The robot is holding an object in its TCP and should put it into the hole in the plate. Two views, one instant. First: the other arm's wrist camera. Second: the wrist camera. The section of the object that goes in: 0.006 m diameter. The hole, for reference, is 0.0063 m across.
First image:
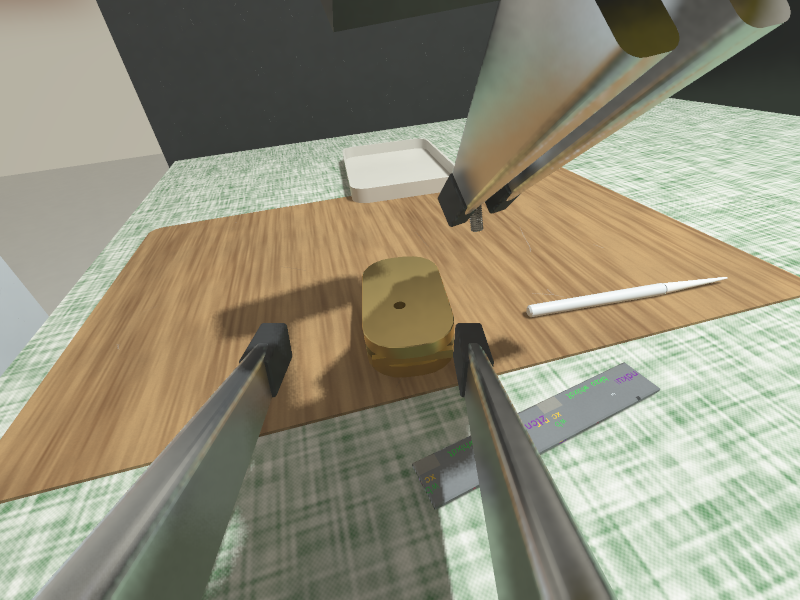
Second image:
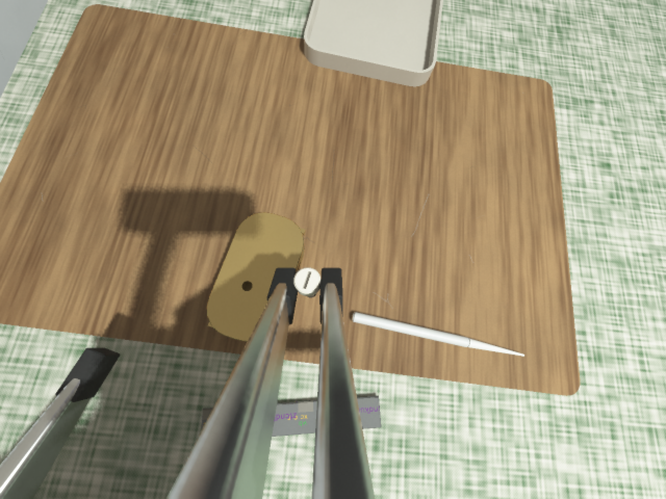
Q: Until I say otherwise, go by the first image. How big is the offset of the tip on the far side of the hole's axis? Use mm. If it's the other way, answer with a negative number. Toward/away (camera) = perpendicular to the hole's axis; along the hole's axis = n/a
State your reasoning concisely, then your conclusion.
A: The first image: tip at (477, 229), hole at (399, 305)
The second image: tip at (311, 292), hole at (247, 286)
Let g be the gap along the axis, d the offset away from the first image's camera, and s the offset to the right in the first image
s ≈ 38.5 mm
In the first image it looks 31.0 mm out along the axis: 0.8 g + 0.59 d - 0.08 s = 31.0
In the second image it looks -13.9 mm across the axis (down is positive): -0.99 d - 0.11 s = -13.9
Solving: g = 35.4 mm, d = 9.8 mm
Answer: 9.8
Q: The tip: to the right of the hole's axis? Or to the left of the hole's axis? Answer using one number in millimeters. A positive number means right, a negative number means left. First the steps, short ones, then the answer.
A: Tip at (477, 229), hole at (399, 305)
Gap along the axis ≈ 35.2 mm
Pushed straight in, it lands at (474, 291)
Its miss has a component of 75.5 px right
Scale that way ≈ 1.96 px/mm
Offset = 75.5 / 1.96 = 38.5 mm
Answer: 38.5
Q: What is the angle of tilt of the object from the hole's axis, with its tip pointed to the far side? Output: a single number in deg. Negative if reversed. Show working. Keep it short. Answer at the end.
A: Tip at (477, 229)
10 mm back along its center line: (475, 208)
If it were straight, that would be at (477, 209)
The difference has a component of 0.6 px to the far side
At about 0.91 px/mm, that's 0.6 / 0.91 = 0.7 mm
Its rear end leans asin(0.7 / 10) = 4° that way, so its tip points to the near side
Answer: -4
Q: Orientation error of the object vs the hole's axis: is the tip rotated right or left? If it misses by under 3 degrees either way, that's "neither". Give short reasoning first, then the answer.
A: Tip at (477, 229)
10 mm back along its center line: (475, 208)
If it were straight, that would be at (477, 209)
The difference has a component of 2.5 px left
At about 2.26 px/mm, that's 2.5 / 2.26 = 1.1 mm
Its rear end leans asin(1.1 / 10) = 6° that way, so its tip points right
Answer: Right
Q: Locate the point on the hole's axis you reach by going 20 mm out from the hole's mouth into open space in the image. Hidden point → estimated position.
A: (396, 271)
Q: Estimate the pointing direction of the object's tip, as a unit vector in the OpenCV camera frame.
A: [0.19, 0.84, 0.51]
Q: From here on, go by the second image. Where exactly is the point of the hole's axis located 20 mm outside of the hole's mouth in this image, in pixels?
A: (239, 281)
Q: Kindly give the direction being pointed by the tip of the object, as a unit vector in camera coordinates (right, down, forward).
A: [0.00, 0.36, 0.93]
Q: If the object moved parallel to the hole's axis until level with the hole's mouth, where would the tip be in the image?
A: (311, 298)
